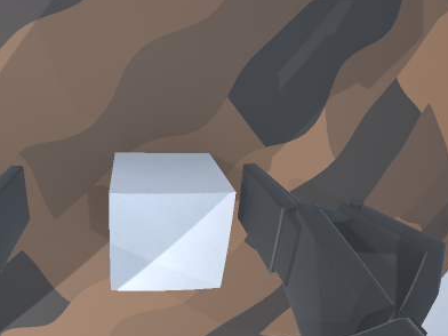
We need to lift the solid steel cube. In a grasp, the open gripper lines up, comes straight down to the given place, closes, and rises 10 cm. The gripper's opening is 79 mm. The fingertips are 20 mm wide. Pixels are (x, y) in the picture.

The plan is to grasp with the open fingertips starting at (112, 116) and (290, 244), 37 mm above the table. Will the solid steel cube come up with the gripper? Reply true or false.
false
